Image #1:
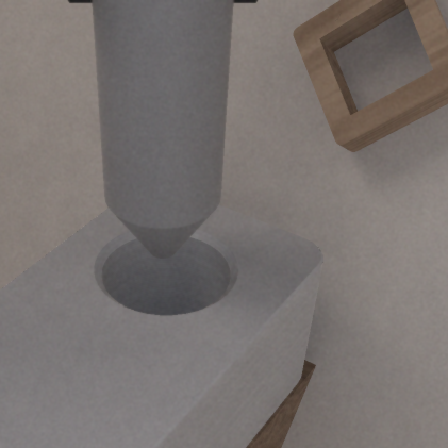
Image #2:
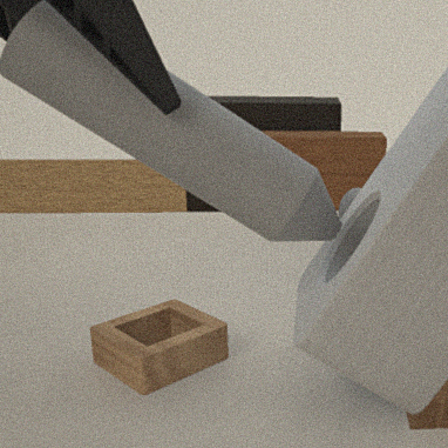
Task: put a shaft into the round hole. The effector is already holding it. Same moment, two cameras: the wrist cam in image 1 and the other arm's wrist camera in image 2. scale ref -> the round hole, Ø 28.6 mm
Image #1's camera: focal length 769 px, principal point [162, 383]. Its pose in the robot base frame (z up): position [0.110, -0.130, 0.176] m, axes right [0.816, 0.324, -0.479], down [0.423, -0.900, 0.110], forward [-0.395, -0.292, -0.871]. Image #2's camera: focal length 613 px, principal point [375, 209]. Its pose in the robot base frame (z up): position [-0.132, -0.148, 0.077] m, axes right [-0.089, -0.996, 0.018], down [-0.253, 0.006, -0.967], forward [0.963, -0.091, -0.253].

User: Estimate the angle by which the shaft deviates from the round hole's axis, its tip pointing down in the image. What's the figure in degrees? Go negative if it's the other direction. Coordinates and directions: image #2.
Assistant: 0
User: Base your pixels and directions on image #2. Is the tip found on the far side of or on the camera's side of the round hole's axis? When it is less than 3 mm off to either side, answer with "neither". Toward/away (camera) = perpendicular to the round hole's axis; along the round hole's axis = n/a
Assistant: neither
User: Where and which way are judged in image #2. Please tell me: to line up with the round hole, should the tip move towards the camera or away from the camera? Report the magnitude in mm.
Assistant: 1.0 mm away
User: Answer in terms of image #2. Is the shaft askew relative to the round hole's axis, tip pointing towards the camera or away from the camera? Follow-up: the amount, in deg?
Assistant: 0 degrees
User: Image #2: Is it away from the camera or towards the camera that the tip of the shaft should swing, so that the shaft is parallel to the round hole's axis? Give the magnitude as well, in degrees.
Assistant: 0 degrees
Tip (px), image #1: [162, 250]
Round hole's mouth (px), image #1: [166, 267]
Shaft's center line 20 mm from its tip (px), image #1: [162, 168]
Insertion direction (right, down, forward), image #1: [0.00, 0.68, 0.73]
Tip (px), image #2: [336, 232]
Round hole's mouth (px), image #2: [348, 238]
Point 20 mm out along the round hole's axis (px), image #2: [288, 199]
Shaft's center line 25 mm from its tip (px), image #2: [260, 183]
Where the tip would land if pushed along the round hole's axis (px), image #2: [348, 239]
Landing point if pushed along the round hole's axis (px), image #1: [162, 264]
